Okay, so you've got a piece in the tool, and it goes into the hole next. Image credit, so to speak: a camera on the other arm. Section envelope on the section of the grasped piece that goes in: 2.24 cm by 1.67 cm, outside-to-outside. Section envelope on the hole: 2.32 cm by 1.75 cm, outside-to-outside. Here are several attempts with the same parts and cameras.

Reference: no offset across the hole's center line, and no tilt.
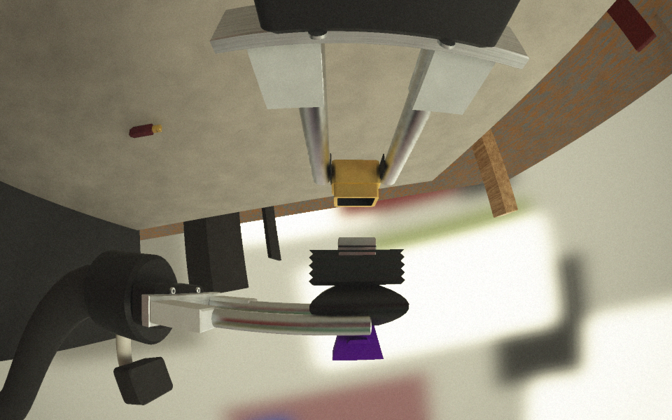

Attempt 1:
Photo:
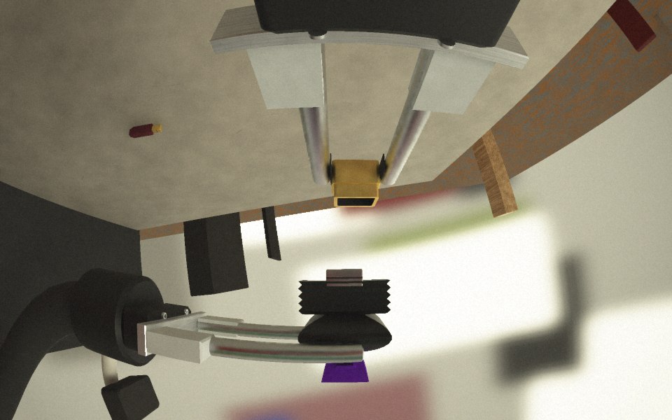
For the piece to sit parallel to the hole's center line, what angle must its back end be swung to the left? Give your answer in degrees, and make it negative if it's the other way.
0
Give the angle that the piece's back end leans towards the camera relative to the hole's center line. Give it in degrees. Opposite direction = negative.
-2
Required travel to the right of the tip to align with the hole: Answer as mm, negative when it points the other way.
7.5
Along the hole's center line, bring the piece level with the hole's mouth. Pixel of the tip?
[343, 205]

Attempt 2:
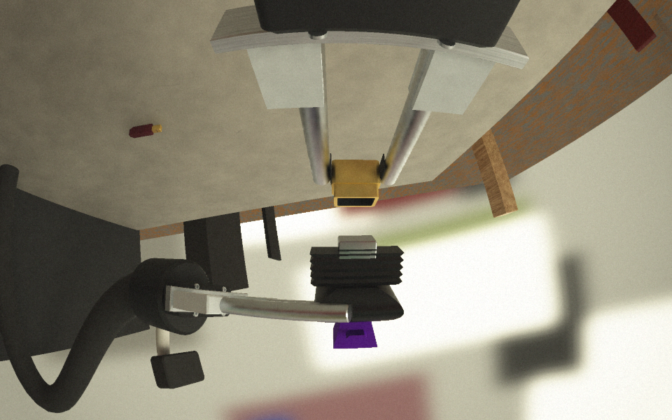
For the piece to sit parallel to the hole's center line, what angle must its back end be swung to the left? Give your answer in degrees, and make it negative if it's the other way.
-2
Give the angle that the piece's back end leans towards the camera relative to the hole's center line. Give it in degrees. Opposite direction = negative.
-21
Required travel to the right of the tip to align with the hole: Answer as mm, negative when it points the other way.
-0.3
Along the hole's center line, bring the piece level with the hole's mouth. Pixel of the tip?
[355, 200]

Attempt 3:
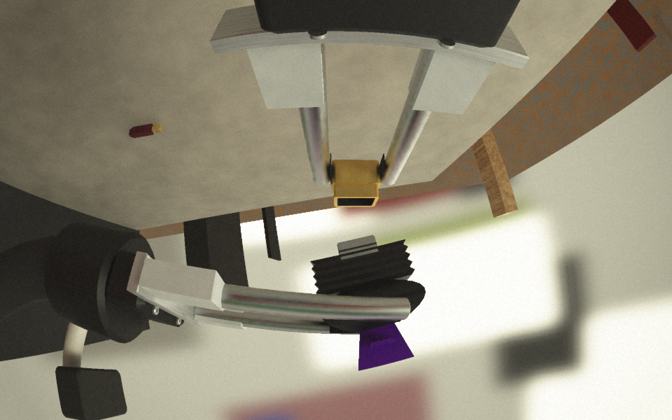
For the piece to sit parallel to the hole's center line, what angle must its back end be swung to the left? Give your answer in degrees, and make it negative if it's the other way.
12
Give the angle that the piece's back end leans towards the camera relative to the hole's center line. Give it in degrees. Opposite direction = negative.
12
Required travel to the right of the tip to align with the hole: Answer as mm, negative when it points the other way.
0.3
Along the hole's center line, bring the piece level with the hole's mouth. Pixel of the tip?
[355, 200]

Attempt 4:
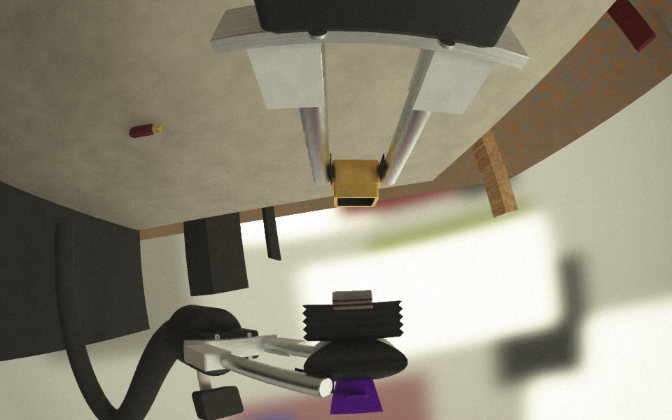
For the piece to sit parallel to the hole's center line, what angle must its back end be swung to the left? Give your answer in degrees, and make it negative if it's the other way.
2
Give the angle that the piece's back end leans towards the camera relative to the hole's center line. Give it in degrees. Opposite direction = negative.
4
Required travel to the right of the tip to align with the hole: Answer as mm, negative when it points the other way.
3.0
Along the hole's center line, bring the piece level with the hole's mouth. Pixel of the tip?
[350, 200]

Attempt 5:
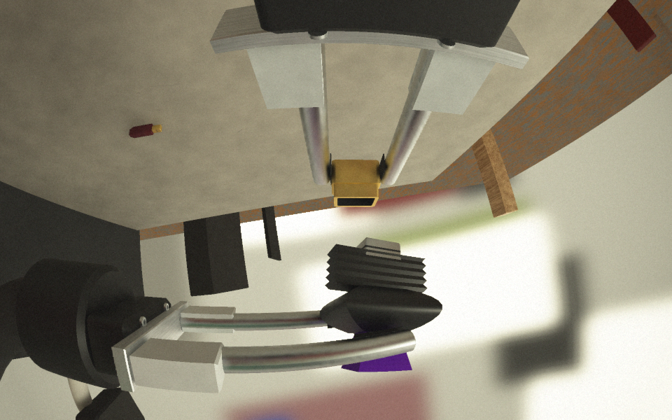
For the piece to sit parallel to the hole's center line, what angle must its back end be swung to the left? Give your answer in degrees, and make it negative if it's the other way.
-2
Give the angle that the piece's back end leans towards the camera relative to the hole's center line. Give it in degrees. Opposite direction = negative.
16
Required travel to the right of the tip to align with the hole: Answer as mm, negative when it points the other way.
-12.9
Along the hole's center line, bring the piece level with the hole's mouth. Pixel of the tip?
[375, 199]

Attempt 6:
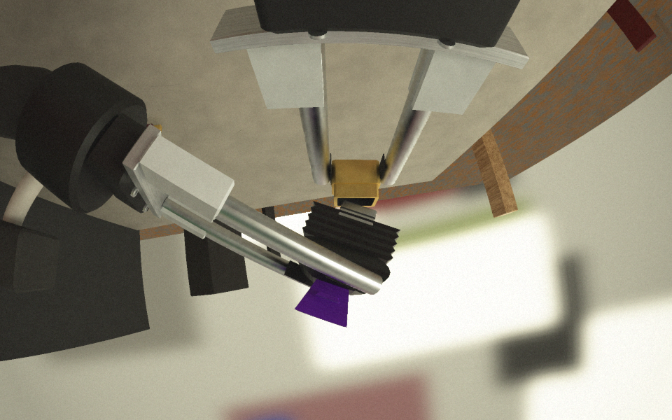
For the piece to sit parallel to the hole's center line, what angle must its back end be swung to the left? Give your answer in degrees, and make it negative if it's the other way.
-18
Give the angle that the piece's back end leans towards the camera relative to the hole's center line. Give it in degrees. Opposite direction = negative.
12
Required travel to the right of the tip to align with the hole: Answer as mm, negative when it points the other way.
-2.0
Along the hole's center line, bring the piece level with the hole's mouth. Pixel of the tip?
[358, 203]
